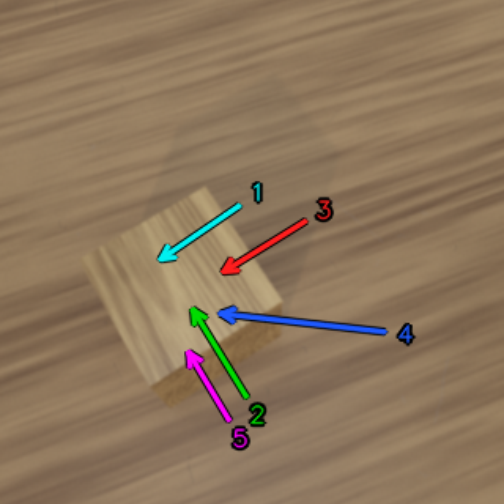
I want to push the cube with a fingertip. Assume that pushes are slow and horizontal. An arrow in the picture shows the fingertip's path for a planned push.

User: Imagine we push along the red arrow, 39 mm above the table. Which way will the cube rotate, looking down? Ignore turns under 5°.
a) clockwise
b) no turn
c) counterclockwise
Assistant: b
